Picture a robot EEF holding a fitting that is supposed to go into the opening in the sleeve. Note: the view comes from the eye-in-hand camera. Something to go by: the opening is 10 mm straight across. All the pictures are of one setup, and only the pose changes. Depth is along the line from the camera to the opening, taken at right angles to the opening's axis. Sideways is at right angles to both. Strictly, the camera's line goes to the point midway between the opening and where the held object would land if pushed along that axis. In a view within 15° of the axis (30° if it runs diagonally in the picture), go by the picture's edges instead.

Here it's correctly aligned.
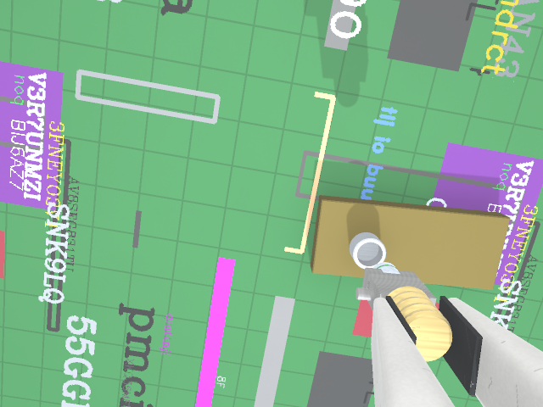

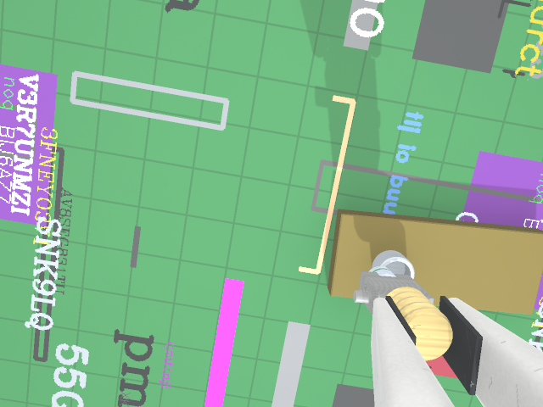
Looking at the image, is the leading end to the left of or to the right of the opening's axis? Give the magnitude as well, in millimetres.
Left, 6.5 mm
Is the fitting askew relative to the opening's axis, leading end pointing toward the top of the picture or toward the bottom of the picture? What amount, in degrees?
0°
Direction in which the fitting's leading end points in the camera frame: [-0.04, -0.18, 0.98]

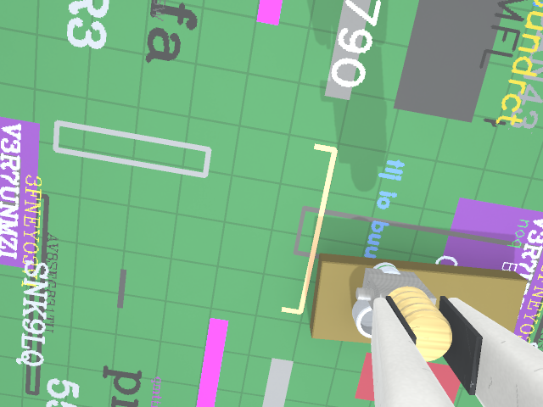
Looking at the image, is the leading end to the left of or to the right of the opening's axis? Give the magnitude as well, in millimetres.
Right, 10.8 mm
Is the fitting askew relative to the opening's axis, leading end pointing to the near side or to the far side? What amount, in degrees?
0°
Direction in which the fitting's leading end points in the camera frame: [0.00, -0.23, 0.97]

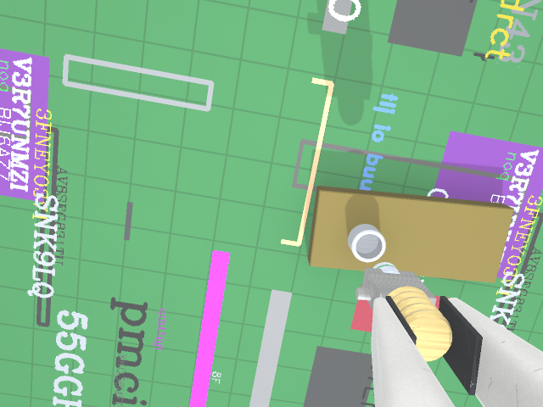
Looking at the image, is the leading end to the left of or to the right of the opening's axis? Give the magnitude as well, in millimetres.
Right, 1.5 mm
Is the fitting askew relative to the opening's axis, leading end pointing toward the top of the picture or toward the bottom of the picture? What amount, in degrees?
Down, 1°
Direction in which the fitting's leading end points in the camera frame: [0.00, -0.23, 0.97]

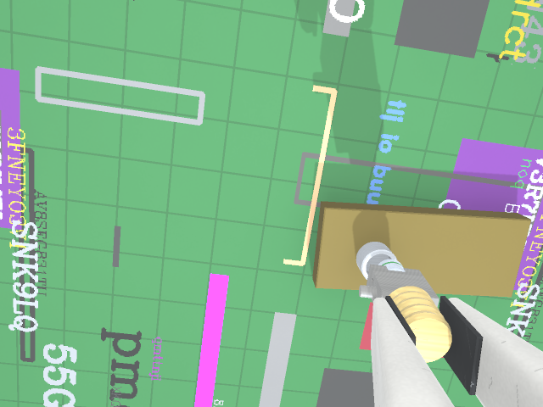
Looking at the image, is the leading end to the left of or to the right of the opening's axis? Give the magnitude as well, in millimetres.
Right, 1.7 mm
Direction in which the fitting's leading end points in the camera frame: [0.05, -0.27, 0.96]

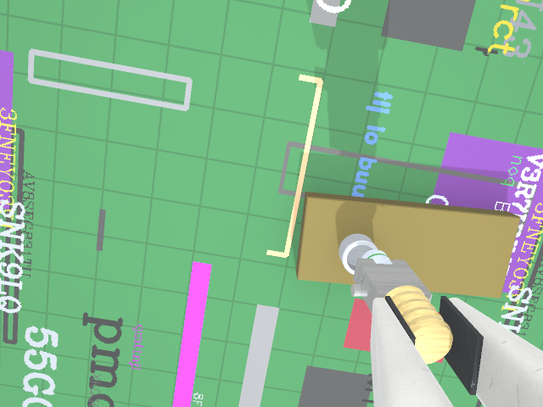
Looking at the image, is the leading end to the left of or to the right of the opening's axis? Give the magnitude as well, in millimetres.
Right, 3.5 mm
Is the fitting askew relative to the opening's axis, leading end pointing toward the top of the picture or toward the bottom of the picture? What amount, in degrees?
Up, 10°
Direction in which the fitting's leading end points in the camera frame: [-0.11, -0.39, 0.91]

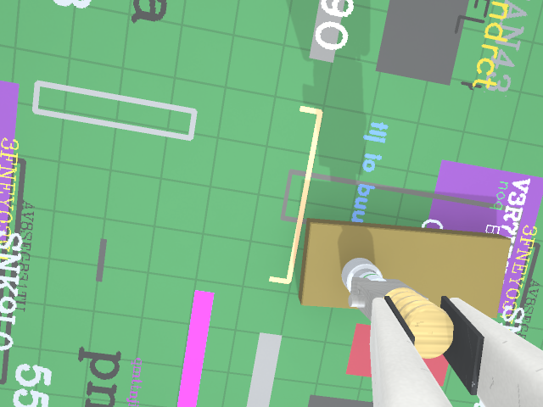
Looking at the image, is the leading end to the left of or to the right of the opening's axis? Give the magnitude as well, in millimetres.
0.0 mm
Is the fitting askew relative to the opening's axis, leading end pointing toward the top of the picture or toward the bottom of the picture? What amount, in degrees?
Down, 2°
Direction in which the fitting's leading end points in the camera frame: [-0.15, -0.11, 0.98]

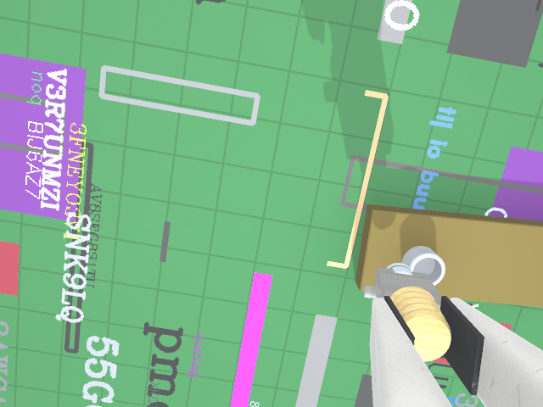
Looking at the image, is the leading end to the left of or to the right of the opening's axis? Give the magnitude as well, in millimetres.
Left, 11.4 mm
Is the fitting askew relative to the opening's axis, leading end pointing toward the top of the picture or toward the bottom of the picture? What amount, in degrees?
0°
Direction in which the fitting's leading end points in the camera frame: [0.13, -0.22, 0.97]
